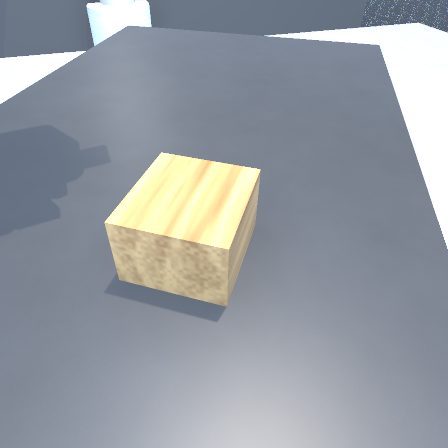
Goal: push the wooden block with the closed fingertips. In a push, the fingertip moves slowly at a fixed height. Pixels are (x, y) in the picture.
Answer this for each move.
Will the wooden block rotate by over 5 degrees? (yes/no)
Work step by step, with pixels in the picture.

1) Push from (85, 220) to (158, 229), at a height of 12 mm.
Center of mass: (191, 223)
Looking along the push, its line passes 1 mm right of the center of mass.
That leaves almost no lever to turn it.
Answer: no
